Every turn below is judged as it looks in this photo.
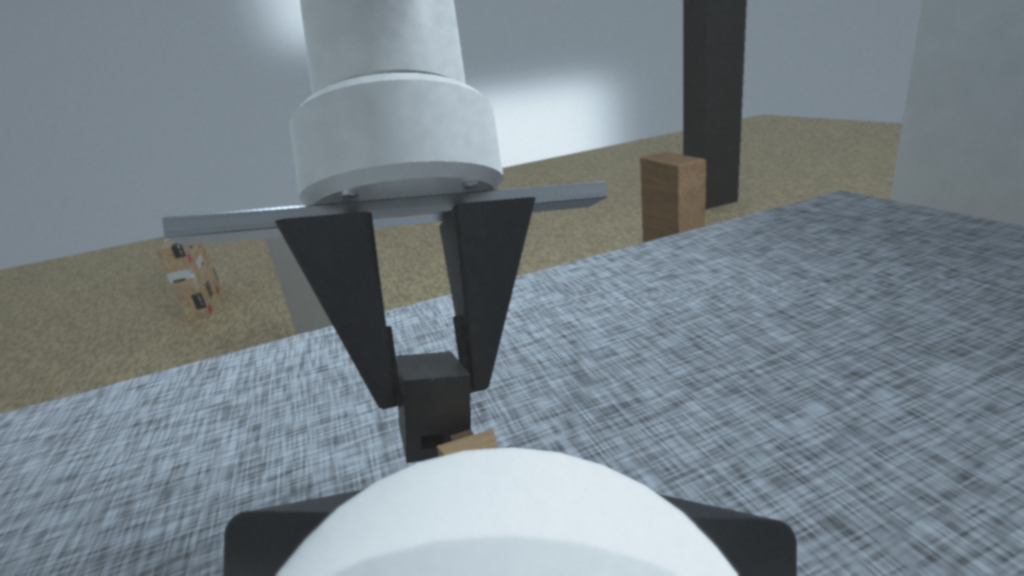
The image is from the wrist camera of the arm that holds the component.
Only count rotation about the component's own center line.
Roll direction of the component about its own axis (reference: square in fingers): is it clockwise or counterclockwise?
Counterclockwise
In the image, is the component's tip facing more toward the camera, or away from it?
Away
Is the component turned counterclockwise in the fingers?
Yes
